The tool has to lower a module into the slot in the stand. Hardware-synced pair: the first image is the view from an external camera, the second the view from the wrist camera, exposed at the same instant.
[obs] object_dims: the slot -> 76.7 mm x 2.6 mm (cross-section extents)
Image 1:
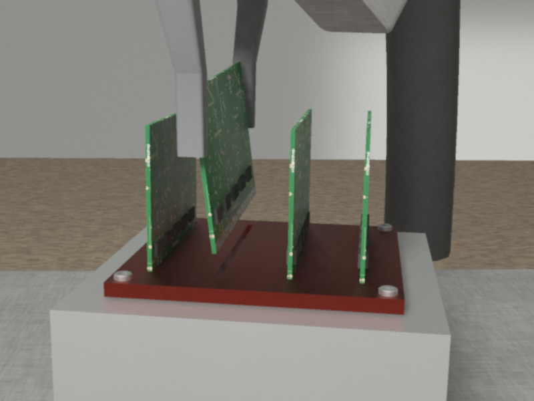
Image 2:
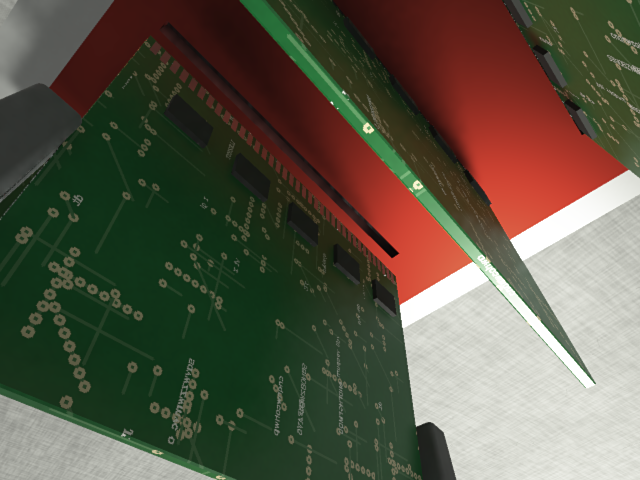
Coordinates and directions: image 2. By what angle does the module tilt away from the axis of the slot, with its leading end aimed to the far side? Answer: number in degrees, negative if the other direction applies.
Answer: -8
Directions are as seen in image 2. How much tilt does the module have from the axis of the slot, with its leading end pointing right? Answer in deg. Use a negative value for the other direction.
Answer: 1
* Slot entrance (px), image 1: (236,247)
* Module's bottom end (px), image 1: (236,220)
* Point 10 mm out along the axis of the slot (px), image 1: (236,223)
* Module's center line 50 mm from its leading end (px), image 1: (221,100)
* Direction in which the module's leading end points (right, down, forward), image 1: [0.11, 0.95, 0.28]
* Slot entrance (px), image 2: (297,158)
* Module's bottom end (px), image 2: (295,181)
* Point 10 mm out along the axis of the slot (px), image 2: (295,179)
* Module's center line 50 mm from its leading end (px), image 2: (272,410)
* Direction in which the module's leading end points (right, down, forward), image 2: [0.03, -0.69, 0.72]
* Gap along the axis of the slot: 11.3 mm
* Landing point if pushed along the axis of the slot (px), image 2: (297,158)
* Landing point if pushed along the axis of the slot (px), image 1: (236,247)
